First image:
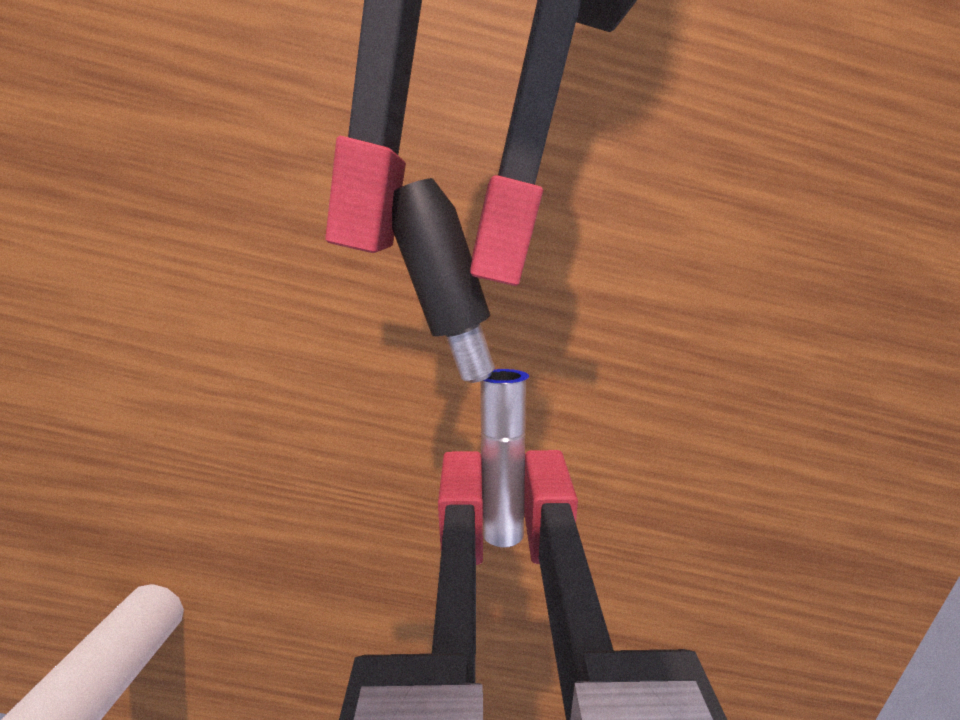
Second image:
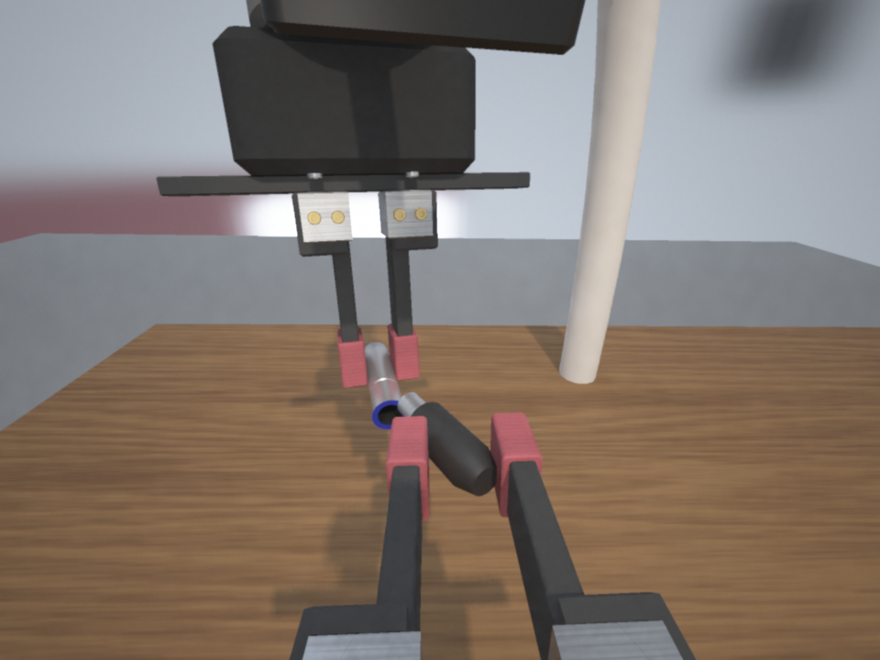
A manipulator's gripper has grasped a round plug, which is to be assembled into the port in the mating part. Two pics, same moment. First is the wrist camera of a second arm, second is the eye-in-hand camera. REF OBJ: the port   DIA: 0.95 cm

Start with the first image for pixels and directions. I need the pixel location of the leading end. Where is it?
(479, 377)
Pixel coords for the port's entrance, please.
(503, 375)
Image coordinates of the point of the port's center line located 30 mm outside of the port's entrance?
(502, 258)
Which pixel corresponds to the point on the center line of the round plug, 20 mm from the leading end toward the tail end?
(452, 300)
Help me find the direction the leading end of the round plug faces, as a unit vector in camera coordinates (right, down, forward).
[0.31, 0.91, 0.28]
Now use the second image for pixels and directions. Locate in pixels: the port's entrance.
(390, 414)
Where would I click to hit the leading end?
(406, 401)
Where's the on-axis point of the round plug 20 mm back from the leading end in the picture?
(435, 430)
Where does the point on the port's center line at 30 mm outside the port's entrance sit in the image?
(404, 476)
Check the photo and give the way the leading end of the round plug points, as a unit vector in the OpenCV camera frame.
[-0.54, -0.34, 0.77]
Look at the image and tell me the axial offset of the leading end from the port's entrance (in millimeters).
1.4
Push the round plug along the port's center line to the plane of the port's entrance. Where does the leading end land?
(406, 399)
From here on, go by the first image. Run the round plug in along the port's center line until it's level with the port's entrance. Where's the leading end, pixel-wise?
(479, 382)
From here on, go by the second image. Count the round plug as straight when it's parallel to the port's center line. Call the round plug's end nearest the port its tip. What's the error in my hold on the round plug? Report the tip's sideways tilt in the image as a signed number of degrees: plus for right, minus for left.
-17.9°
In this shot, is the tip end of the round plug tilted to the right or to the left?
It's tilted to the left.
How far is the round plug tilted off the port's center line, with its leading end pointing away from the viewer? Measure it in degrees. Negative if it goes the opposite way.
0.2
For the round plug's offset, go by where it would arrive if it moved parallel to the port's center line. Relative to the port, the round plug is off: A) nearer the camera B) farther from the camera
A
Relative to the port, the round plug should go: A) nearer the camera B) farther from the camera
B
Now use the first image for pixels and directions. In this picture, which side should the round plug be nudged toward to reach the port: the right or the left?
It should be nudged toward the right.
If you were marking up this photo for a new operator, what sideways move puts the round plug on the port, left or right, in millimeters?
Right, 6.0 mm
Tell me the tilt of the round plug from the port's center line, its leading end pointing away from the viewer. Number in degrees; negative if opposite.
4.0
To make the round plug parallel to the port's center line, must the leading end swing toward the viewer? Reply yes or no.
yes
